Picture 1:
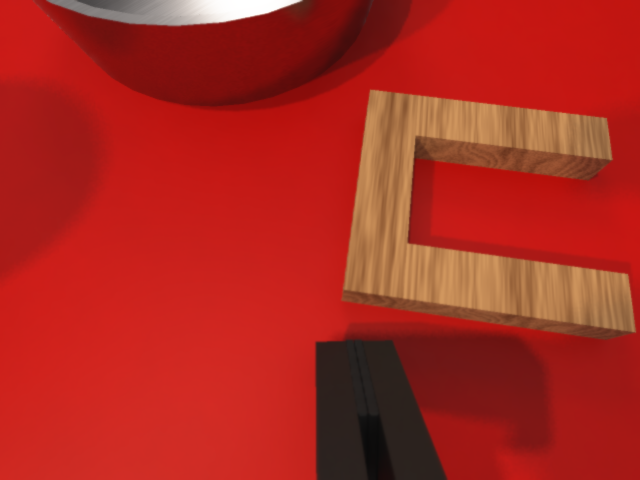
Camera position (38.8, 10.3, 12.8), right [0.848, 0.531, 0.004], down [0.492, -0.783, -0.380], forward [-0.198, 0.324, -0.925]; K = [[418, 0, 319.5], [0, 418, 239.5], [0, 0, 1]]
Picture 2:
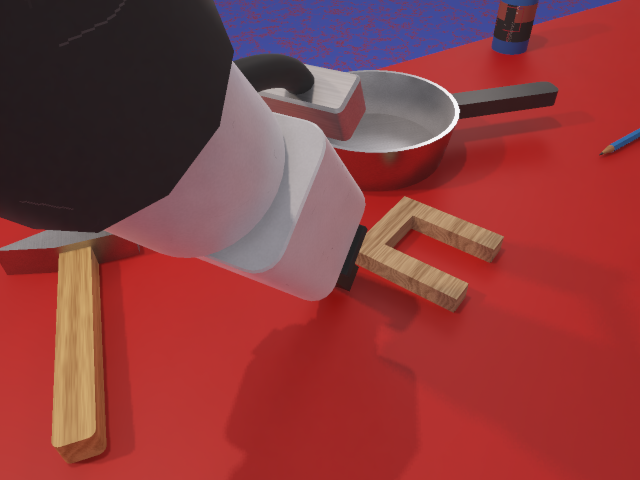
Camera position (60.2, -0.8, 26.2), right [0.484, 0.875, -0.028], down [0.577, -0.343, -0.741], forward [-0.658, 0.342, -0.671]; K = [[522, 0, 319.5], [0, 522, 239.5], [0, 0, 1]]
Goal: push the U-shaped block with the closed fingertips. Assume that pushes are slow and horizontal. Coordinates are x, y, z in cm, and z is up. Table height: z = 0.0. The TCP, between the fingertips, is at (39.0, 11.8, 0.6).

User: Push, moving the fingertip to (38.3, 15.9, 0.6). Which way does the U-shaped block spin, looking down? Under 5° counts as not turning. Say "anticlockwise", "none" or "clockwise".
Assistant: clockwise
